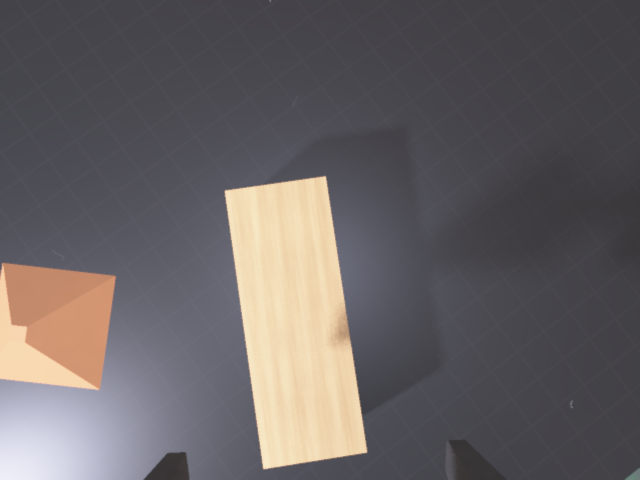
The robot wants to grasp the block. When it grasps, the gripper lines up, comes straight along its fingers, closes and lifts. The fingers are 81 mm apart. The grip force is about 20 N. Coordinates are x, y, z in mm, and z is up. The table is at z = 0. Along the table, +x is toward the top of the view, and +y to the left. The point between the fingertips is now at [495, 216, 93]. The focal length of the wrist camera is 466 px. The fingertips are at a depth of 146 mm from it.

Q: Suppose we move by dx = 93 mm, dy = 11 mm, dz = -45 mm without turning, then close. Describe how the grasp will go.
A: The fingers miss it, and close on air.

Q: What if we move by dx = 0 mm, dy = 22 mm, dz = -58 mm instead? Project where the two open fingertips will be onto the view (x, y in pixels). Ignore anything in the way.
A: [171, 408] and [357, 400]

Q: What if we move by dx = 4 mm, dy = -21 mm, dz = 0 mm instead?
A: [254, 452] and [510, 440]
